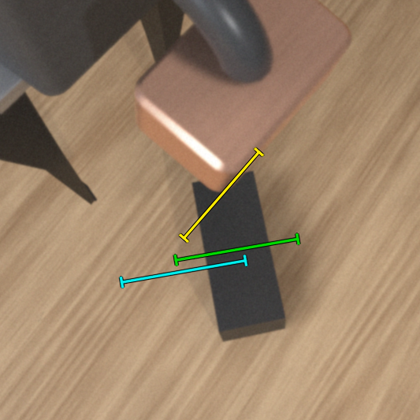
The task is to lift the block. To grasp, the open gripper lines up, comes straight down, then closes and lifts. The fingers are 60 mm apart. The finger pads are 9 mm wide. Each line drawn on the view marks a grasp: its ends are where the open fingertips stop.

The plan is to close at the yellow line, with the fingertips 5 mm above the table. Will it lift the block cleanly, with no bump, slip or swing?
No
